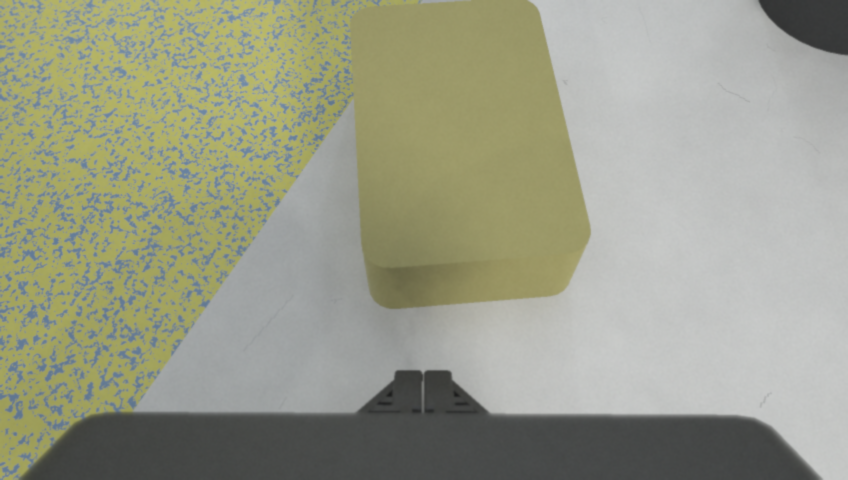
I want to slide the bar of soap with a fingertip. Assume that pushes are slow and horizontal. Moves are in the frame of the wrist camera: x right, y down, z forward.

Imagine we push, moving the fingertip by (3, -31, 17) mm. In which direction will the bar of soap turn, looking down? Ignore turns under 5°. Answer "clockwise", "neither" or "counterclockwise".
neither

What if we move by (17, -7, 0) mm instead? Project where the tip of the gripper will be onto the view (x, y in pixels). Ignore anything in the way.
(499, 353)

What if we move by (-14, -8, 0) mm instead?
(363, 351)

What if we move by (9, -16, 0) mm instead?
(464, 315)

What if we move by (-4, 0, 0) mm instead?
(405, 386)

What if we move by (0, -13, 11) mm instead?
(423, 323)

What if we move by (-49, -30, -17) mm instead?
(179, 254)
